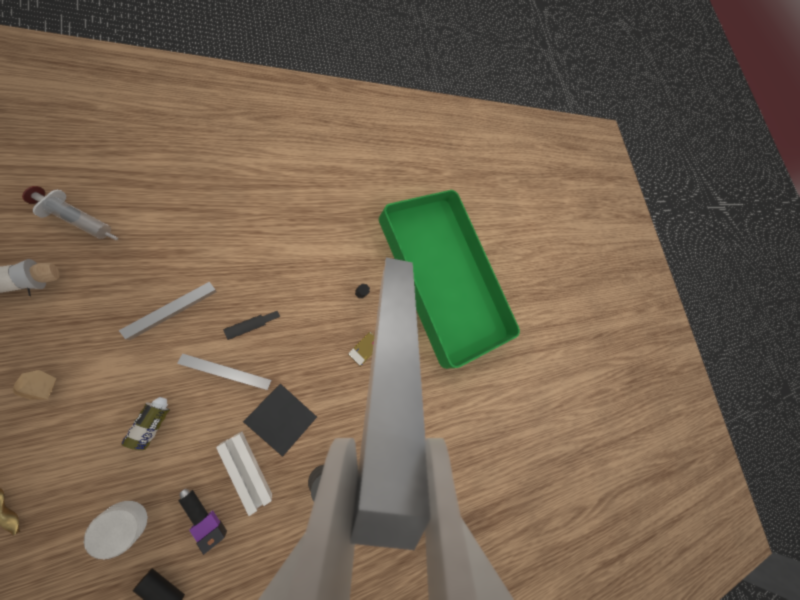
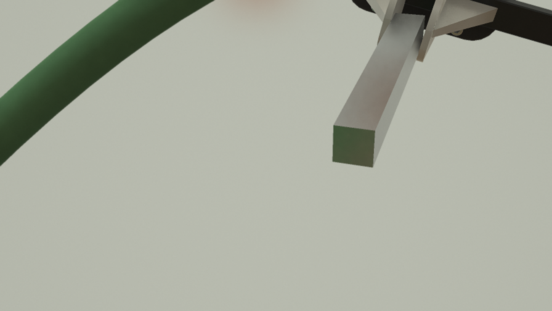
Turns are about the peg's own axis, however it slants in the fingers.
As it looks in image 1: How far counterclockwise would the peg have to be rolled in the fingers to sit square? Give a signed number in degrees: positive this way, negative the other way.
12

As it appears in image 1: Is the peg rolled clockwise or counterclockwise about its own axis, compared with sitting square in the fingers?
Clockwise

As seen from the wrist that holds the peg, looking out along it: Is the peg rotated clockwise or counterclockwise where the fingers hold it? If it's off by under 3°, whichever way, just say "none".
Clockwise
